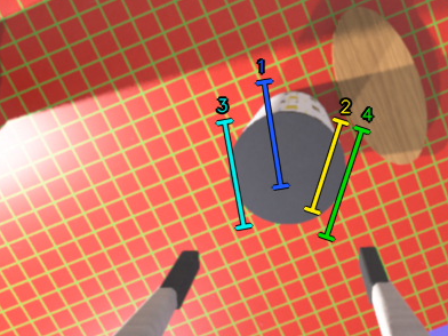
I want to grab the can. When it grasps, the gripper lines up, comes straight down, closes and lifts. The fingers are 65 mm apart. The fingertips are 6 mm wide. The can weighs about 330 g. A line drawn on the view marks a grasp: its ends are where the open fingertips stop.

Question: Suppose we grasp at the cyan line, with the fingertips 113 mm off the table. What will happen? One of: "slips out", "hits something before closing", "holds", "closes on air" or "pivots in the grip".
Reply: slips out
